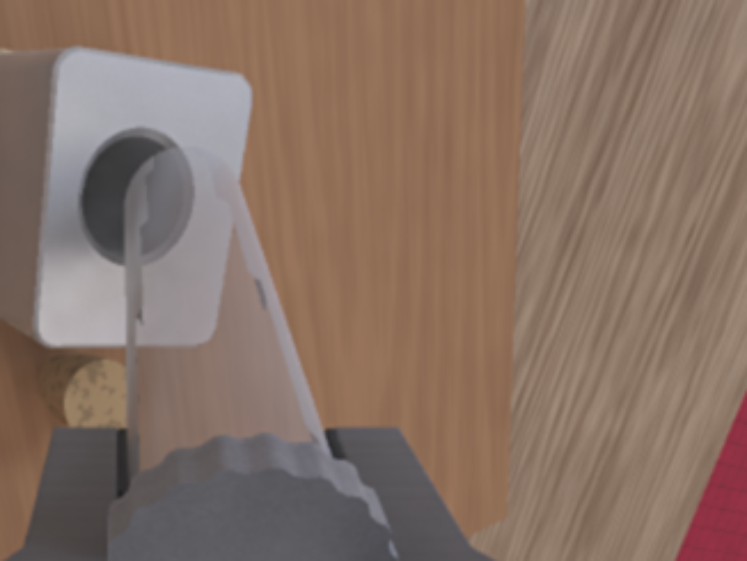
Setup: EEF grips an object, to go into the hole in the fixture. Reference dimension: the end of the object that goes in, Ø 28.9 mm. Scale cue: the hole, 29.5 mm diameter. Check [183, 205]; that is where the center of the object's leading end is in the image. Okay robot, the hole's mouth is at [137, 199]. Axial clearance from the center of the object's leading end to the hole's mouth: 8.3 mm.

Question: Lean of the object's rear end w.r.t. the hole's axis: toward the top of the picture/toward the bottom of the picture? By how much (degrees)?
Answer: Down, 18°

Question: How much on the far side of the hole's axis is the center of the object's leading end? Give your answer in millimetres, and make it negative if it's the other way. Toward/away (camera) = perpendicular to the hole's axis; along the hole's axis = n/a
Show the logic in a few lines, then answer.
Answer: Tip at [183, 205], hole at [137, 199]
Gap along the axis ≈ 8.3 mm
Pushed straight in, it lands at [166, 201]
Its miss has a component of 28.0 px to the far side
Scale that way ≈ 3.4 px/mm
Offset = 28.0 / 3.4 = 8.2 mm
Answer: 8.2

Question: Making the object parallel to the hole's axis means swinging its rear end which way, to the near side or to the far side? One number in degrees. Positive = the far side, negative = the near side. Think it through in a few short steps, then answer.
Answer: Tip at [183, 205]
50 mm back along its center line: [197, 290]
If it were straight, that would be at [313, 233]
The difference has a component of 78.2 px to the near side
At about 3.96 px/mm, that's 78.2 / 3.96 = 19.7 mm
Its rear end leans asin(19.7 / 50) = 23° that way, so its tip points to the far side
Answer: 23

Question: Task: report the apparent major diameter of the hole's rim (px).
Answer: 123 px

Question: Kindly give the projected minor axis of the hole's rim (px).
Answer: 101 px

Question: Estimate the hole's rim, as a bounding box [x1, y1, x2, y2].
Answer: [85, 136, 187, 258]

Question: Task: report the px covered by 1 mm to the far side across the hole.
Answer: 3.5

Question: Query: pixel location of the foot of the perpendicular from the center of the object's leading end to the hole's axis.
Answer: [154, 203]
